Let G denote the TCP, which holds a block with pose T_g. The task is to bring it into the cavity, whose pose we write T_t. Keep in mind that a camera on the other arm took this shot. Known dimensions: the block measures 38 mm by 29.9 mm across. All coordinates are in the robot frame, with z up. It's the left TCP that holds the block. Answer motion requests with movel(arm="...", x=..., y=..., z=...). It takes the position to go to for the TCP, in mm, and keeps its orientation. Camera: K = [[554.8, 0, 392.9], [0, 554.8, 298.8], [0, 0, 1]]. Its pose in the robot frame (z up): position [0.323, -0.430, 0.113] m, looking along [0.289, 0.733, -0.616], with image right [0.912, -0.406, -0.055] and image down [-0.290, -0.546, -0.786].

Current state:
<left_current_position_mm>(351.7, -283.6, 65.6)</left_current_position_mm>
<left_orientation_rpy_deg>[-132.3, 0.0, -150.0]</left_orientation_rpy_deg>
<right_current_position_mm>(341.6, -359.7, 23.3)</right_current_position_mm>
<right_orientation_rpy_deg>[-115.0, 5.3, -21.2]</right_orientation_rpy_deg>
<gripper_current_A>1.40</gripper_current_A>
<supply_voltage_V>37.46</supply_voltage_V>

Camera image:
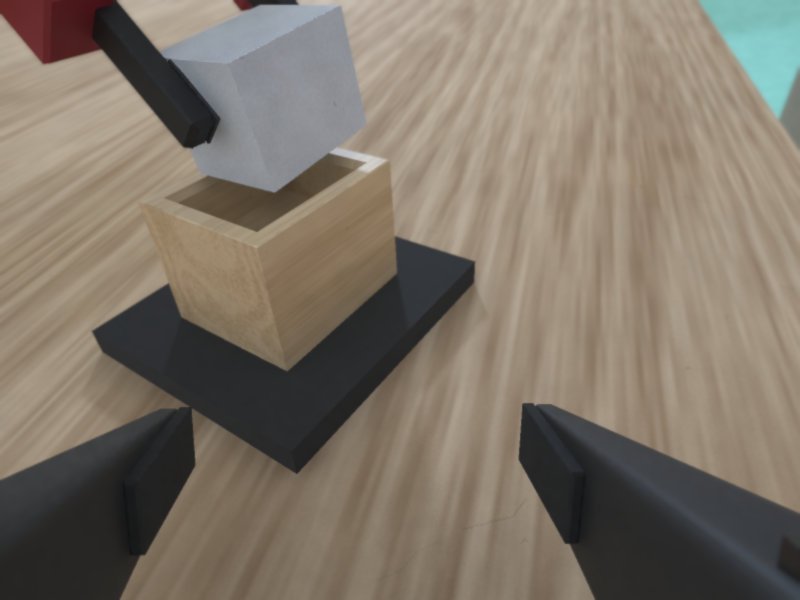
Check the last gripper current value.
1.40 A
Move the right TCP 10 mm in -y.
movel(arm="right", x=341.6, y=-369.7, z=23.3)
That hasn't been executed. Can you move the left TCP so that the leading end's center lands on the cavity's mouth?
movel(arm="left", x=344.4, y=-291.0, z=61.2)
